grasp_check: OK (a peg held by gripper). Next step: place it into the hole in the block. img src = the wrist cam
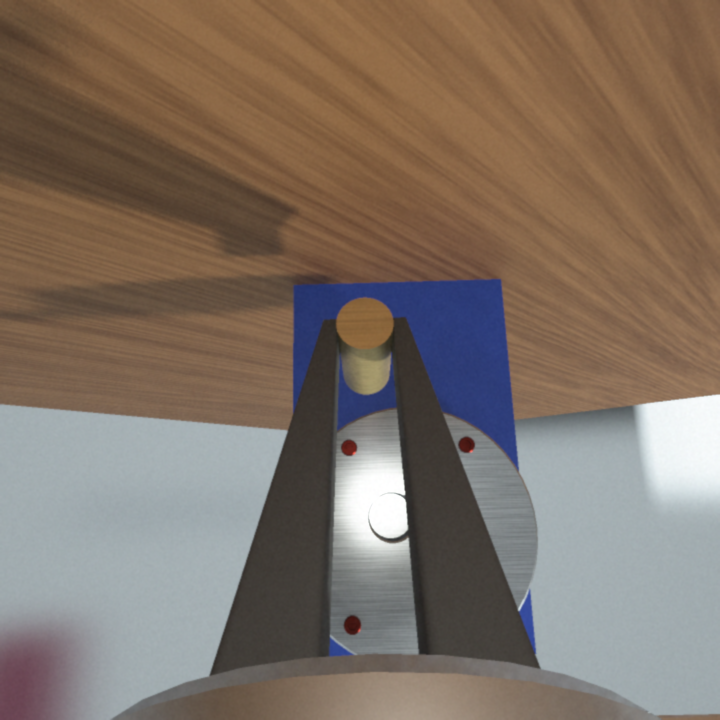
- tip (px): (366, 372)
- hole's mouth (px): (392, 517)
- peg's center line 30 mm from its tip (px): (365, 335)
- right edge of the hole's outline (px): (415, 517)
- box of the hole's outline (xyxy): [369, 493, 415, 541]
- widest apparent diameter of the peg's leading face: 46 px
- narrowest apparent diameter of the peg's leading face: 43 px
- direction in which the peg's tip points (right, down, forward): [0.02, 0.38, 0.93]
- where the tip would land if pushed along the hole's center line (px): (366, 382)
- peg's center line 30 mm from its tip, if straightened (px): (365, 349)

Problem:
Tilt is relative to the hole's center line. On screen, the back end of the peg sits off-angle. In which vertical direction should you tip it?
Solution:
Down

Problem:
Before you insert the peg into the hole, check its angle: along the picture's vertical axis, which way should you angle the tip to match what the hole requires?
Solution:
Up

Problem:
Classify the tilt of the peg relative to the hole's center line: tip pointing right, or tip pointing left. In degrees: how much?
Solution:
0°

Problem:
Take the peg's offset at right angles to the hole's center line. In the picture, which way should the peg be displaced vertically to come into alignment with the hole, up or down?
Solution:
Down

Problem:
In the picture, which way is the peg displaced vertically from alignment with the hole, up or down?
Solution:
Up
